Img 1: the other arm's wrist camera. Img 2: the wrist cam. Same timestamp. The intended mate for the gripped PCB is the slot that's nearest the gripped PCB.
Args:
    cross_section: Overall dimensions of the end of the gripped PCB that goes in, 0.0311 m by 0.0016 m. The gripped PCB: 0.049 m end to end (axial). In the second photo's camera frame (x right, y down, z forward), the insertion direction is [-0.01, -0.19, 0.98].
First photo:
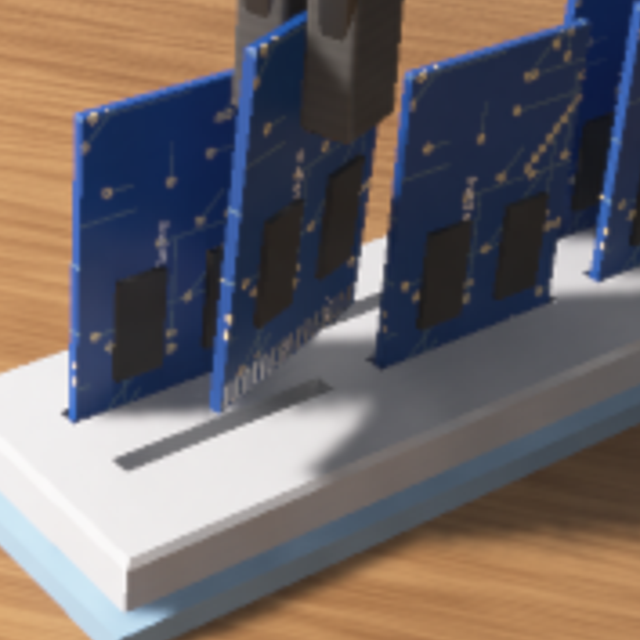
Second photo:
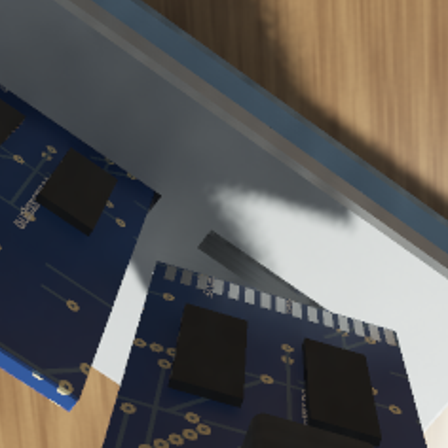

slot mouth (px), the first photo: (225, 423)
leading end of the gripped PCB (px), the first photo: (284, 355)
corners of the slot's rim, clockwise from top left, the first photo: (111, 459), (317, 377), (333, 389), (126, 472)
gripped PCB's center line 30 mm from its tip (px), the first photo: (309, 146)
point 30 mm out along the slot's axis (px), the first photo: (239, 217)
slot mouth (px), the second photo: (301, 305)
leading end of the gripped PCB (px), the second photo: (275, 301)
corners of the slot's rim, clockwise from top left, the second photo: (211, 229), (403, 361), (388, 378), (196, 247)
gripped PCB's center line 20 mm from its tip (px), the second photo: (276, 397)
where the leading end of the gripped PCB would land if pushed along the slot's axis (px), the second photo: (275, 264)
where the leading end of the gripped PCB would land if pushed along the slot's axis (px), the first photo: (279, 418)
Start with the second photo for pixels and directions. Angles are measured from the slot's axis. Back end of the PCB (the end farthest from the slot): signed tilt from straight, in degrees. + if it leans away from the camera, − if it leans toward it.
-2°
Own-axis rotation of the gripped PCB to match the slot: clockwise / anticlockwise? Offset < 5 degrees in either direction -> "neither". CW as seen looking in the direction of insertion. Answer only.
clockwise
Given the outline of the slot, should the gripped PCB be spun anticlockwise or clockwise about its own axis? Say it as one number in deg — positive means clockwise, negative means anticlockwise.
19
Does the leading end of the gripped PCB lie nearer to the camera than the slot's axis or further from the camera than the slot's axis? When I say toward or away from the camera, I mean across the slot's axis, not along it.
nearer
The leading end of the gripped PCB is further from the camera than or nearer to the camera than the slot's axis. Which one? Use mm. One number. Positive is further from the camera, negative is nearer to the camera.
-6.1
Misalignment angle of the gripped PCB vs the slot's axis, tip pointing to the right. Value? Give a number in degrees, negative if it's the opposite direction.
-1
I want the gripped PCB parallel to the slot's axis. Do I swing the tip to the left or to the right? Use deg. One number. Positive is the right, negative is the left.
1
